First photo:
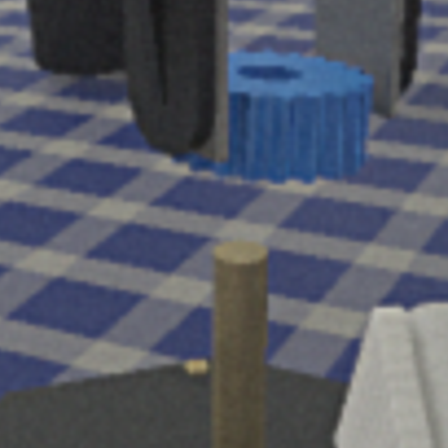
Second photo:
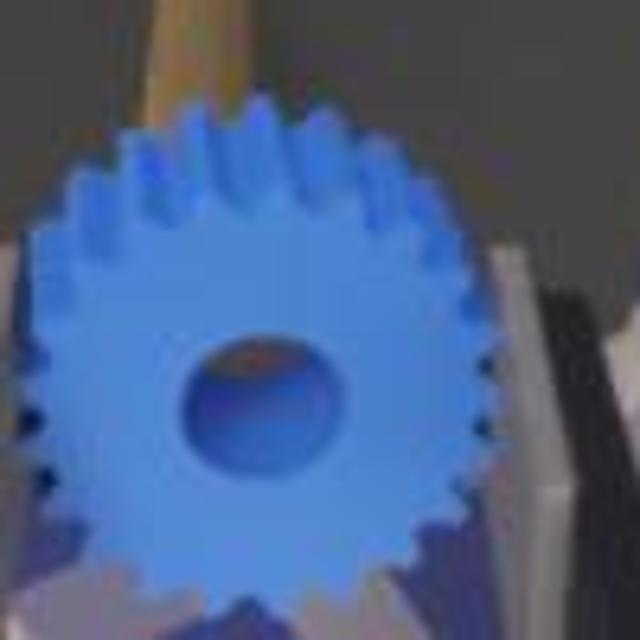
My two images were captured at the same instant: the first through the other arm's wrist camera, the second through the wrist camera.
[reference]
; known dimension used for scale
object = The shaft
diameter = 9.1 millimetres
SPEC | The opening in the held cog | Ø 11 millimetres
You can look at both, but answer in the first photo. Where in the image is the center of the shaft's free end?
(240, 251)
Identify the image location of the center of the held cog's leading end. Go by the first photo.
(263, 154)
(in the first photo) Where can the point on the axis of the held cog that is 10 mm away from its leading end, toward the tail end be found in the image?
(267, 94)
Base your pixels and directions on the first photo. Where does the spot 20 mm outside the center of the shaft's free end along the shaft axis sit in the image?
(241, 138)
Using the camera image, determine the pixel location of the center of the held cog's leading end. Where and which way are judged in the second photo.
(246, 307)
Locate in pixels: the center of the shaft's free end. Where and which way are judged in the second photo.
(194, 195)
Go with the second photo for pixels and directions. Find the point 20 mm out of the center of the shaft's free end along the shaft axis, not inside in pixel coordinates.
(187, 327)
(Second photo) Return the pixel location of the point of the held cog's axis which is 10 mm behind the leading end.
(258, 379)
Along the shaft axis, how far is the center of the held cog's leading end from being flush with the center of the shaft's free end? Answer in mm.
16 mm
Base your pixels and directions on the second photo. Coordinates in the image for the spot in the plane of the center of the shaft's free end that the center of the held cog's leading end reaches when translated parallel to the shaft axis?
(246, 199)
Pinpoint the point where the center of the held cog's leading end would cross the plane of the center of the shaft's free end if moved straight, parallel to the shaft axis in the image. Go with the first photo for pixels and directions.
(261, 246)
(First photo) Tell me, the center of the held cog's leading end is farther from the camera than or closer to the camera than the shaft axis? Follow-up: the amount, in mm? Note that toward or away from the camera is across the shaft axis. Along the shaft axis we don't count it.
Farther, 2 mm
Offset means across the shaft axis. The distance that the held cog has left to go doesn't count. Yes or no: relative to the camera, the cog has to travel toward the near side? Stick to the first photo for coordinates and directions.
Yes
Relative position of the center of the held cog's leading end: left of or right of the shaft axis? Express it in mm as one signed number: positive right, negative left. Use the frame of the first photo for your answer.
3
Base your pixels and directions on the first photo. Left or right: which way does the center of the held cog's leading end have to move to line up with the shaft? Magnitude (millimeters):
Left, 3 mm
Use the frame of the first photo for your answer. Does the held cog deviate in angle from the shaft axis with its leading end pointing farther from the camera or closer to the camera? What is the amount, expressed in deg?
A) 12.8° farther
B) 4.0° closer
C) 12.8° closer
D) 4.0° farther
B
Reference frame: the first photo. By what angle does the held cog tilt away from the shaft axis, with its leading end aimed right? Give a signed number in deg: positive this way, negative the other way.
-3.2
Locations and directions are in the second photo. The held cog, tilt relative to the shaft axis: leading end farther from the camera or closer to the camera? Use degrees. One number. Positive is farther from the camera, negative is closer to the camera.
1.3
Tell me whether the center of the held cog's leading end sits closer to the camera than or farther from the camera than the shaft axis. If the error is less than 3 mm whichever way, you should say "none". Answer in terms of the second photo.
none
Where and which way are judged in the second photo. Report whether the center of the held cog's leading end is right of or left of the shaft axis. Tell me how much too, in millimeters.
Right, 4 mm
